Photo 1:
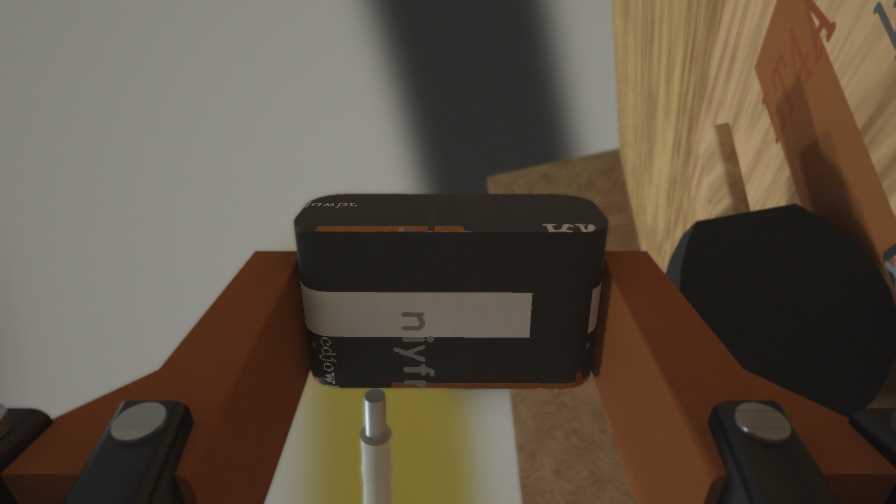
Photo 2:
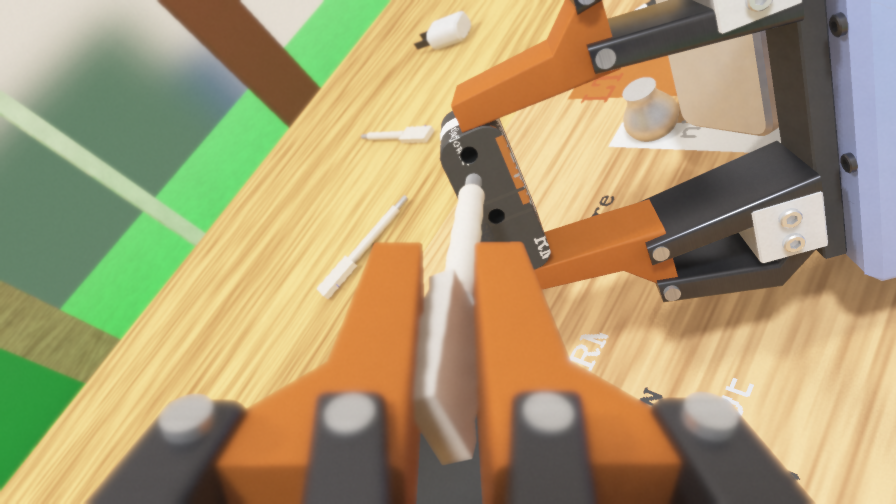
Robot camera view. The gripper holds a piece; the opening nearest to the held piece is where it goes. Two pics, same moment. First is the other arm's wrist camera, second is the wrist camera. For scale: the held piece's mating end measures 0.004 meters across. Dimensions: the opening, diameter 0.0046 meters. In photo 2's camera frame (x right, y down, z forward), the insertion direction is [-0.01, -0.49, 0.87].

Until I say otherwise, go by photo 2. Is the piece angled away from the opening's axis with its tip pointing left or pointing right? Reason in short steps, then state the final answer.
Tip at [473, 180]
50 mm back along its center line: [458, 290]
If it were straight, that would be at [486, 292]
The difference has a component of 27.8 px left
At about 5.87 px/mm, that's 27.8 / 5.87 = 4.7 mm
Its rear end leans asin(4.7 / 50) = 5° that way, so its tip points right
Answer: right
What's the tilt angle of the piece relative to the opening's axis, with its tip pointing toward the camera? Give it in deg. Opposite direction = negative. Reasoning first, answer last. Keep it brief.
If it were straight, the piece would be seen about 22° from end-on
It's seen about 22° from end-on
Its rear end leans 22 - 22 = 0°
Answer: 0
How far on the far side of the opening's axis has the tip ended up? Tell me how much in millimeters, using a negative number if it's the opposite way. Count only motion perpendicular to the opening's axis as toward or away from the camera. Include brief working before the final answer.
Photo 2: tip at [473, 180], opening at [468, 155]
Photo 1: tip at [374, 395], opening at [352, 352]
Let g be the gap along the axis, d the offset away from photo 2's camera, and s the offset to the right in photo 2
s ≈ 0.6 mm
In photo 2 it looks 6.4 mm out along the axis: 0.34 g + 0.94 d - 0.01 s = 6.4
In photo 1 it looks 8.2 mm out along the axis: 0.84 g - 0.04 d + 0.55 s = 8.2
Solving: g = 9.5 mm, d = 3.4 mm
Answer: 3.4
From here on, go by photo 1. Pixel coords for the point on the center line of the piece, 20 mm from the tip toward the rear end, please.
[377, 469]
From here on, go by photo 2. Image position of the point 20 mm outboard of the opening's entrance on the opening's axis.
[471, 184]
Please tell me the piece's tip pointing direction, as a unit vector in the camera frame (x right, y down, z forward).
[0.09, -0.48, 0.87]
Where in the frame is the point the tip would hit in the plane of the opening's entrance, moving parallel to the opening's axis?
[472, 167]
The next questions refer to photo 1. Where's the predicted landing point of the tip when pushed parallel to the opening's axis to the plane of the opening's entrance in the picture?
[371, 351]
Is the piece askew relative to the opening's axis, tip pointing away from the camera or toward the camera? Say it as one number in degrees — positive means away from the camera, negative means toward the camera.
-5
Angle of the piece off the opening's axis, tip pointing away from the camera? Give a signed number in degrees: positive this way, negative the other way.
-5
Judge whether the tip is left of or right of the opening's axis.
right
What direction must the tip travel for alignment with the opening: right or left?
left
